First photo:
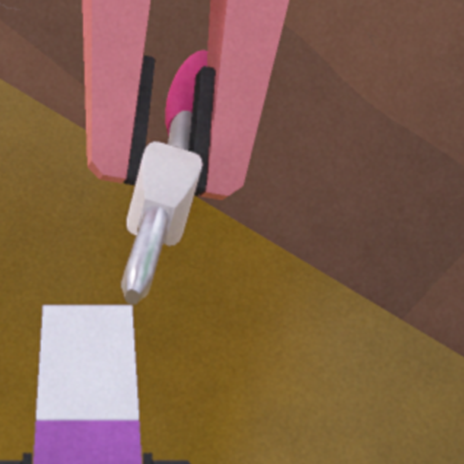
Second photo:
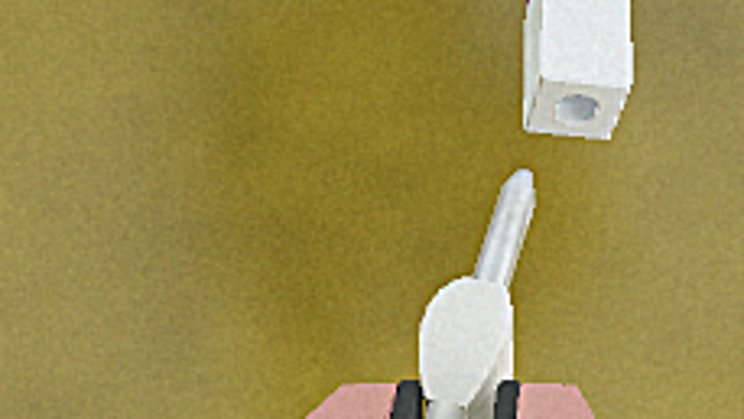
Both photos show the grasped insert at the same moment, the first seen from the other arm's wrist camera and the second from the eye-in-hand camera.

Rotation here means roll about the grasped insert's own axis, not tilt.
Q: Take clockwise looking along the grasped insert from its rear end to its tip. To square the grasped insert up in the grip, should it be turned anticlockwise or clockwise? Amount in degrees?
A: 0°
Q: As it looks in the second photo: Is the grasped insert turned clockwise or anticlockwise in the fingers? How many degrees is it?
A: 0°
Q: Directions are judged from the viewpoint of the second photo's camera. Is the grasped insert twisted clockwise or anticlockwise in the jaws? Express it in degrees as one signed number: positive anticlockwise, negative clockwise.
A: 0
